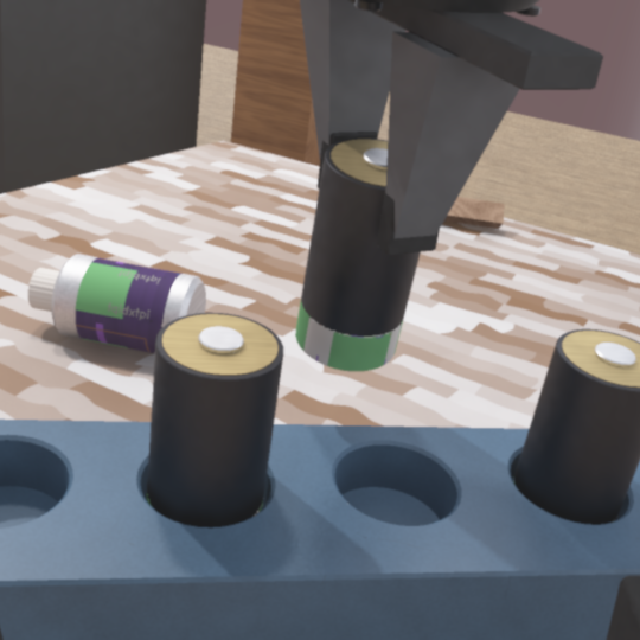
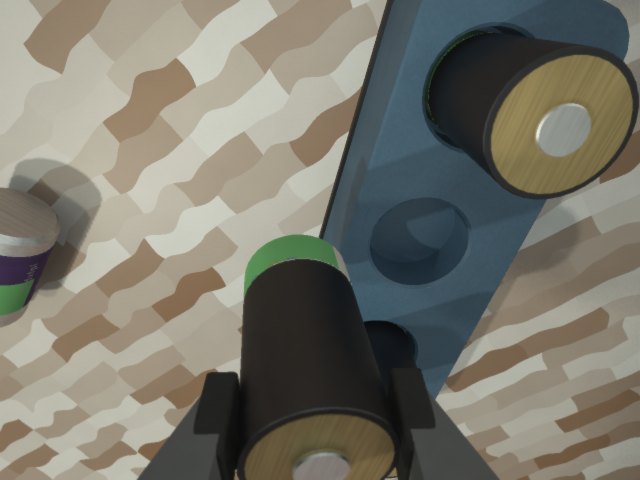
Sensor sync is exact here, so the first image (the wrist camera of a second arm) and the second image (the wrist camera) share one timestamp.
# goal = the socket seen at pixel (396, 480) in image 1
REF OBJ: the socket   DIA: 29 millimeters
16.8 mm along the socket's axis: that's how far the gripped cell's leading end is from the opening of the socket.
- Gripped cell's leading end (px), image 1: x=345, y=340
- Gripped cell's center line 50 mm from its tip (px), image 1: x=382, y=162
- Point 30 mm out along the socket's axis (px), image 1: x=422, y=372
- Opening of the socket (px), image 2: x=419, y=246
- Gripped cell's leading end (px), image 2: x=296, y=277
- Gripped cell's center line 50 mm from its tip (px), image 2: x=320, y=464
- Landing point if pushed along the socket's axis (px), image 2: x=297, y=245
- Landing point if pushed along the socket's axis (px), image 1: x=335, y=394
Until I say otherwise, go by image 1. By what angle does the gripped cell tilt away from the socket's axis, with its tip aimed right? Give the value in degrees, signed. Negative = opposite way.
-1.6
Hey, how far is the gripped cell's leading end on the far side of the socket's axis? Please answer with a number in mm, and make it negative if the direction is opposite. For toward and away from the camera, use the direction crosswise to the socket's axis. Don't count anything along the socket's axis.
30.1
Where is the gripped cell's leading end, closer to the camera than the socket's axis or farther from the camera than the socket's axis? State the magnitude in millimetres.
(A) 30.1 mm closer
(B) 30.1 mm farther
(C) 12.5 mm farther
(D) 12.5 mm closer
B
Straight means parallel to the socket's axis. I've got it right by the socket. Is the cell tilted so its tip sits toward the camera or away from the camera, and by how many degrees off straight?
Tip away from the camera, 6.1°
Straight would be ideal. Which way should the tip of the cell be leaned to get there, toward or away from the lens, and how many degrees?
Toward the lens, 6.1°
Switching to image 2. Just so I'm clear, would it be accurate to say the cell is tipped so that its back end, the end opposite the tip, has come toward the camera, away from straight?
No
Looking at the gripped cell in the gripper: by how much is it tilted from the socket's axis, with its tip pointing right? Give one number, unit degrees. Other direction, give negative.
-5.3
